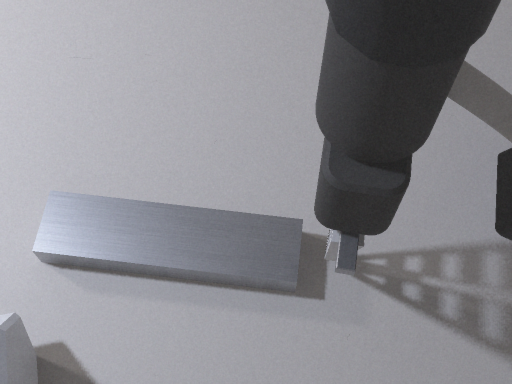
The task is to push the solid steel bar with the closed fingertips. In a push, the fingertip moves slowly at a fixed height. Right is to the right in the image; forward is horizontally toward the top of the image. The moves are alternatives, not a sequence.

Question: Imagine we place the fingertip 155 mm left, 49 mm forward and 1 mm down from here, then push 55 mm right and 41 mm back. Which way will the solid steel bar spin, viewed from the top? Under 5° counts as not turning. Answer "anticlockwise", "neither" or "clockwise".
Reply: anticlockwise

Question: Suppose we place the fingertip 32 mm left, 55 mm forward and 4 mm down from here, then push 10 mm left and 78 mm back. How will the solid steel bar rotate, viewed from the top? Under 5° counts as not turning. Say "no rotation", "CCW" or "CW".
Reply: CW

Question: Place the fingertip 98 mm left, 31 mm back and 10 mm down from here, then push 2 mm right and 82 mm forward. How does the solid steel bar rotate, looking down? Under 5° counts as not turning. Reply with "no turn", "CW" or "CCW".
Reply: CCW
